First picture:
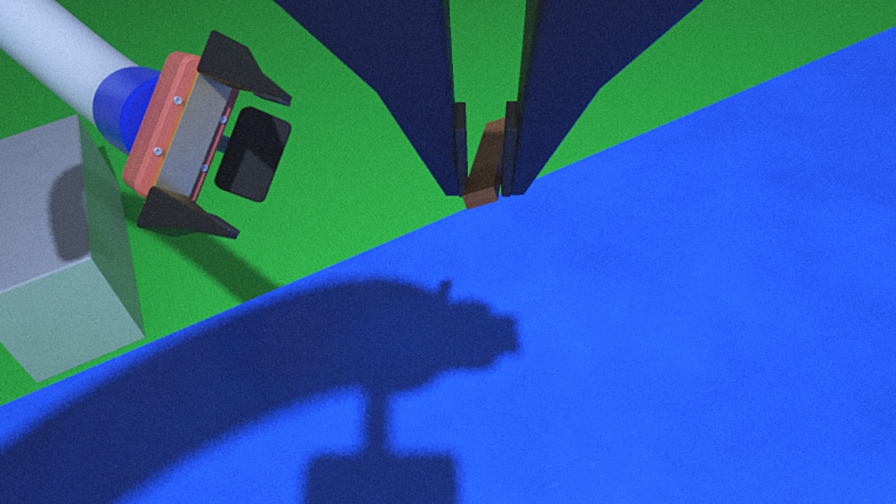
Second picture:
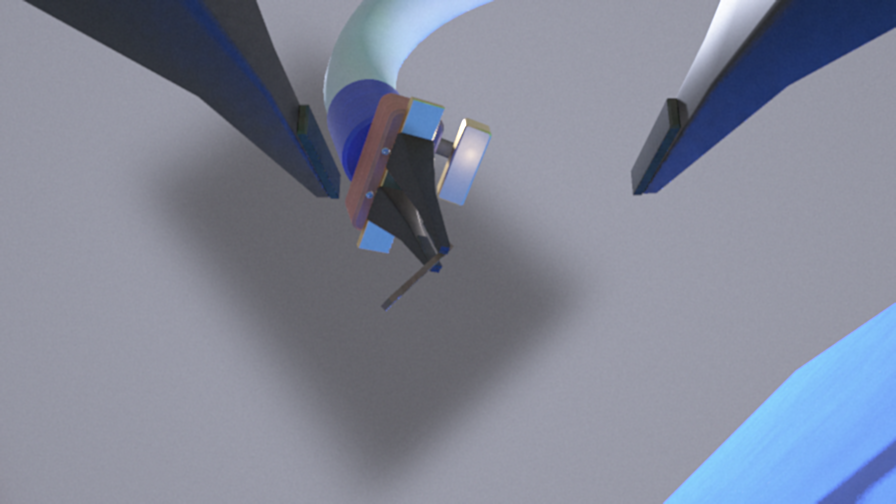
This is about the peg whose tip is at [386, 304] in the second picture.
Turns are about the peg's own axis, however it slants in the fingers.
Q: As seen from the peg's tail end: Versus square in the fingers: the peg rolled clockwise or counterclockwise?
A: Counterclockwise
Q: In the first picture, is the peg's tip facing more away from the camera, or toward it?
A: Away
